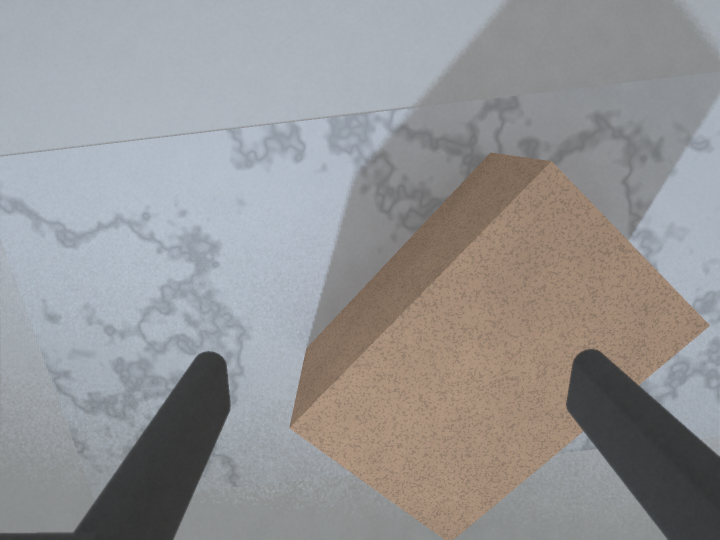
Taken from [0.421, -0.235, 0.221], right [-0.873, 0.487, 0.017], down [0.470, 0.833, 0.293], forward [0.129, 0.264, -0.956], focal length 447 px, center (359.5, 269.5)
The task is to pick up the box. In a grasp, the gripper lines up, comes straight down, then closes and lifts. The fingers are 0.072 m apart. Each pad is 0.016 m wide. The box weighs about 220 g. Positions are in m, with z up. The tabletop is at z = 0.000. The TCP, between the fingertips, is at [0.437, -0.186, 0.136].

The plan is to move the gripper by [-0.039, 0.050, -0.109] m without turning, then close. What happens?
A finger hits the box on the way in.
